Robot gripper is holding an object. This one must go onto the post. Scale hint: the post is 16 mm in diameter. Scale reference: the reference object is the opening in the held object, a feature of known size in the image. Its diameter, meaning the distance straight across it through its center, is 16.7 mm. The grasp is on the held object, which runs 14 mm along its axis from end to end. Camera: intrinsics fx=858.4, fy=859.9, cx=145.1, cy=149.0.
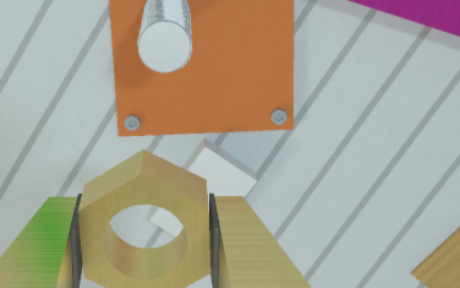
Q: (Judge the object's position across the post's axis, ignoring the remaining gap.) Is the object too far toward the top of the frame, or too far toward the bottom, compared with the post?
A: Too far toward the bottom
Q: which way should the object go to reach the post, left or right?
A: right
